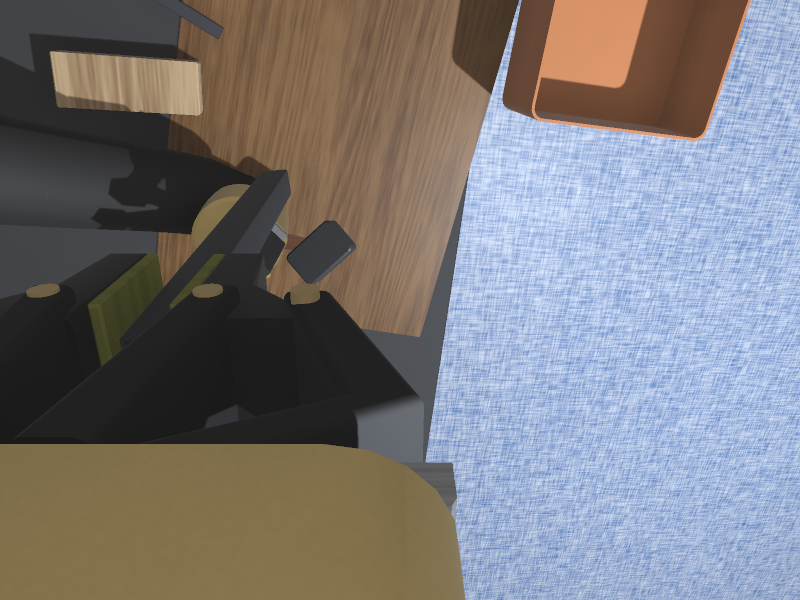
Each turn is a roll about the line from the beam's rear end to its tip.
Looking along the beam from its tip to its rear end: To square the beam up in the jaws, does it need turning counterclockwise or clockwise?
counterclockwise
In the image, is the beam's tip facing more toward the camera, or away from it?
away
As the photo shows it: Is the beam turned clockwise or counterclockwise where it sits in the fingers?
counterclockwise
